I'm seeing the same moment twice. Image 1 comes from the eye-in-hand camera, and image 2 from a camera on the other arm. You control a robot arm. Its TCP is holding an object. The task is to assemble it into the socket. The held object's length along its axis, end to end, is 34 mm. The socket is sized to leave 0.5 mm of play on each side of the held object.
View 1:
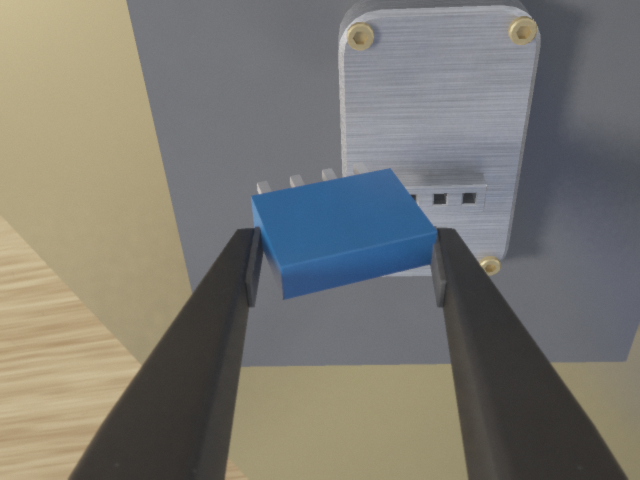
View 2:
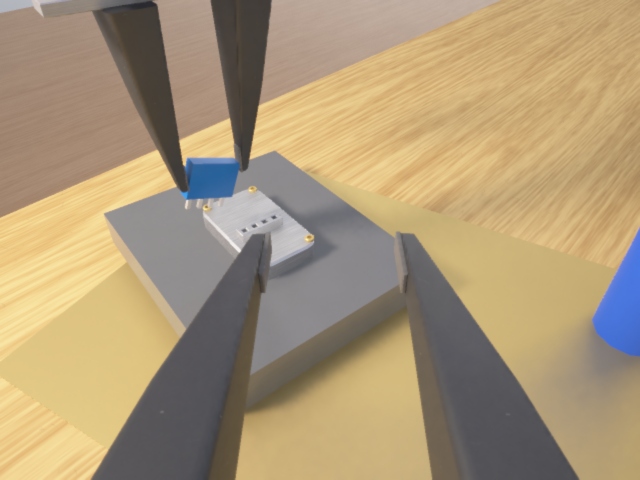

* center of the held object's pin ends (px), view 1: (310, 176)
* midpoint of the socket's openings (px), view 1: (425, 200)
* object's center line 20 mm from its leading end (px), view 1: (338, 224)
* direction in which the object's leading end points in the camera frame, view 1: [-0.32, -0.60, 0.74]
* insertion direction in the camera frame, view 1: [0.02, -0.60, 0.80]
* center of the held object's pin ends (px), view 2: (204, 207)
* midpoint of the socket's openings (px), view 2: (259, 223)
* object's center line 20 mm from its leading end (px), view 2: (210, 180)
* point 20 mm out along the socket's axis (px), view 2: (257, 199)
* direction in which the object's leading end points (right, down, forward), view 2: [-0.30, 0.82, 0.48]
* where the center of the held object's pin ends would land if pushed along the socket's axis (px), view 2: (207, 226)
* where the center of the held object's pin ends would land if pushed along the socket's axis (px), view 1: (313, 143)
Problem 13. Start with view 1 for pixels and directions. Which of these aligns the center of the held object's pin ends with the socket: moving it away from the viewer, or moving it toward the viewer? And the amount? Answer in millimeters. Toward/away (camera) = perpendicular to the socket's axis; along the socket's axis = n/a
20 mm away
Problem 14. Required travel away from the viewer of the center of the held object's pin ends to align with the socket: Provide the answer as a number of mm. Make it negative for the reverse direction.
20
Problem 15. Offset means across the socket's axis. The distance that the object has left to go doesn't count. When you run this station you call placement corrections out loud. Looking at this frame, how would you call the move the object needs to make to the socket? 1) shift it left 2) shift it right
2
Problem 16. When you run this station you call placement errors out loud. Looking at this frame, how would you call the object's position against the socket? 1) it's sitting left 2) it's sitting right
1
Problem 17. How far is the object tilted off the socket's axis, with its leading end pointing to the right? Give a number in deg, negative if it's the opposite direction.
-19
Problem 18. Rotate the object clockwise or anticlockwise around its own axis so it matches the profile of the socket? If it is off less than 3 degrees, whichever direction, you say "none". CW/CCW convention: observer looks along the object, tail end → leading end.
none
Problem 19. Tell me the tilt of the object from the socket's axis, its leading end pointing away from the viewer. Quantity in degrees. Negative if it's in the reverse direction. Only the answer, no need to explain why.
-4
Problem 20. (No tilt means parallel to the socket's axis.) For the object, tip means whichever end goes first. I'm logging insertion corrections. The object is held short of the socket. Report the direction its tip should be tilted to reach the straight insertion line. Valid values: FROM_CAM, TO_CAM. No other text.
FROM_CAM
